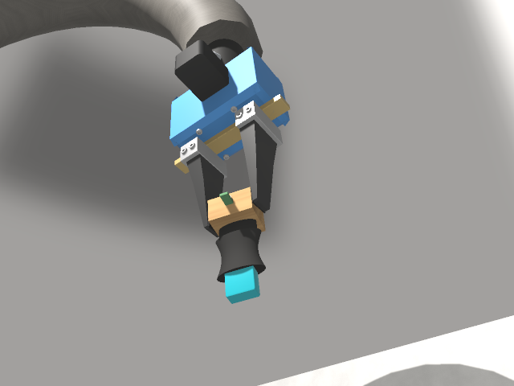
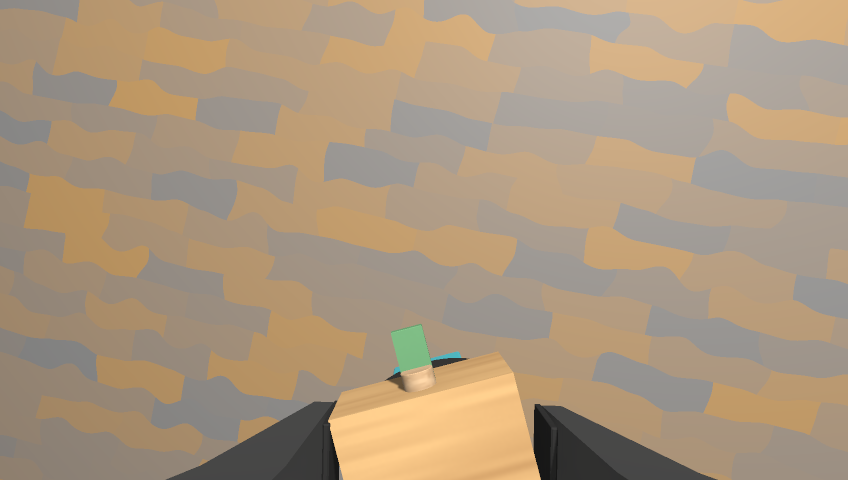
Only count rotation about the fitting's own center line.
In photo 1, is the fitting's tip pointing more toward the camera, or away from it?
Toward
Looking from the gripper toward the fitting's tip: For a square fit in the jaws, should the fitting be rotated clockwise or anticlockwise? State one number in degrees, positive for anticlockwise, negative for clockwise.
-16
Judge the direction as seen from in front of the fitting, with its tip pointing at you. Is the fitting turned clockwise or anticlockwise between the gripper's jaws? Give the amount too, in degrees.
16° clockwise
